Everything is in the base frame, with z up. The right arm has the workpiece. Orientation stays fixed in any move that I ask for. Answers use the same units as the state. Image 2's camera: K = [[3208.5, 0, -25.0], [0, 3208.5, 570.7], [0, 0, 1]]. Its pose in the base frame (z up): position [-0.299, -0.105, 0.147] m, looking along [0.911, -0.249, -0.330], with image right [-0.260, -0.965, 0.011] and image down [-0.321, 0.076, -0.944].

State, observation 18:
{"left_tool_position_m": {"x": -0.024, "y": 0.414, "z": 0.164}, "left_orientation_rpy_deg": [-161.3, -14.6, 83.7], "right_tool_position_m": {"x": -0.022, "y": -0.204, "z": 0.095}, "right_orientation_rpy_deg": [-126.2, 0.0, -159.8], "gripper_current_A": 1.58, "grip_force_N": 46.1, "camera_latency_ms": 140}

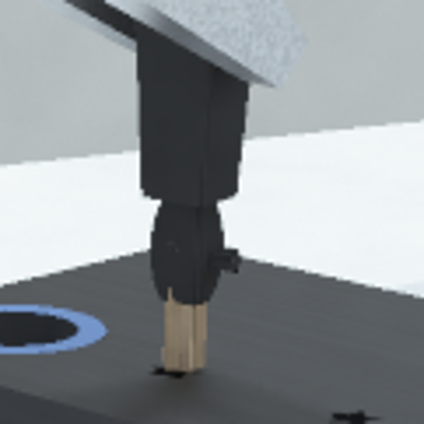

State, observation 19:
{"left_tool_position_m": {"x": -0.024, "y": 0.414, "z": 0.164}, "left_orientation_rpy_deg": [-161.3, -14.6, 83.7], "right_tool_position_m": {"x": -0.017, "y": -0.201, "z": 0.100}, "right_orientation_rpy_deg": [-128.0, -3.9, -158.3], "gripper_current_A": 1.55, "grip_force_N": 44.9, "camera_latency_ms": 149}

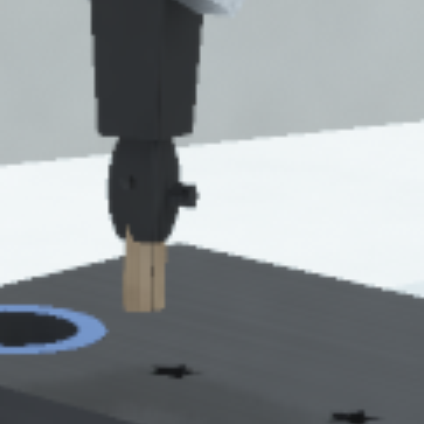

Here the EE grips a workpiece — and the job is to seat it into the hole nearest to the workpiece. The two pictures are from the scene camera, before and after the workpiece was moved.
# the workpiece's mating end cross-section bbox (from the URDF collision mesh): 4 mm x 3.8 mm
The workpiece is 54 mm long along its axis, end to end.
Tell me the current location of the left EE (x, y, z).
{"x": -0.024, "y": 0.414, "z": 0.164}
